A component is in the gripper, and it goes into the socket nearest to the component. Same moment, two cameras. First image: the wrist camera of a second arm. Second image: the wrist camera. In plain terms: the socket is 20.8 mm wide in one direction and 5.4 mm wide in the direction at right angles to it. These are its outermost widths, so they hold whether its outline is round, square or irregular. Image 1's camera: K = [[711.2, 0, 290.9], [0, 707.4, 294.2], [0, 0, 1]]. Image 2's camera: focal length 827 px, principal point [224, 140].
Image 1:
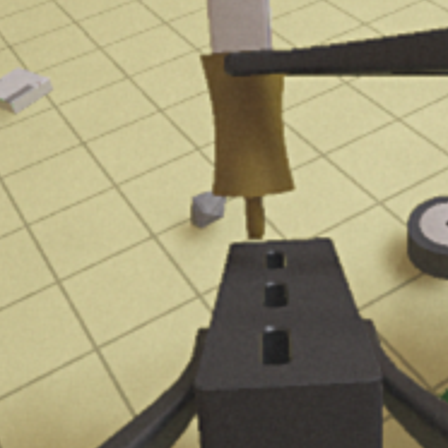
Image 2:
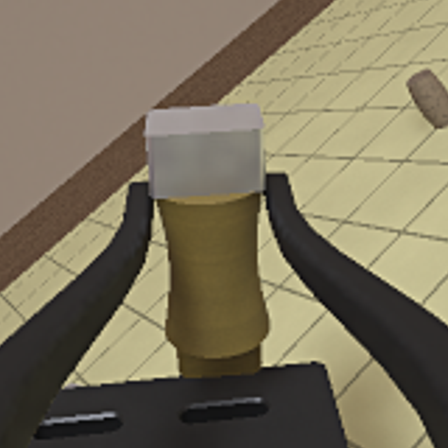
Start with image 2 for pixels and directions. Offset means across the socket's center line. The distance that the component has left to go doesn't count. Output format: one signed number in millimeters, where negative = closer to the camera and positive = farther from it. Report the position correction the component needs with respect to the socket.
-4.9
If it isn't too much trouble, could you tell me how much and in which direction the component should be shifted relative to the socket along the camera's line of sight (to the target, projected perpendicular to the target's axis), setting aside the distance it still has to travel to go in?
4.9 mm toward the camera
